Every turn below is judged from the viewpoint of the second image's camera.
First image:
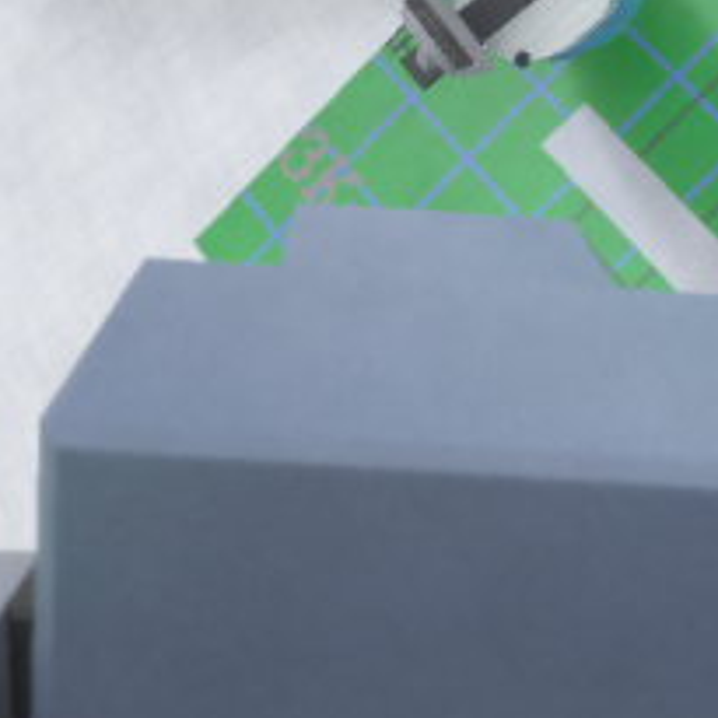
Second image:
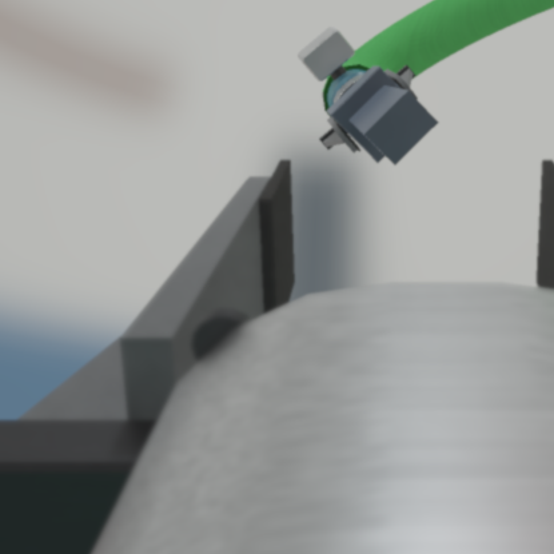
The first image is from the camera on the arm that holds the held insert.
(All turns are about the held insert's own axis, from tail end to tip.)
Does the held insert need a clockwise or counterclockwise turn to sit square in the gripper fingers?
Clockwise
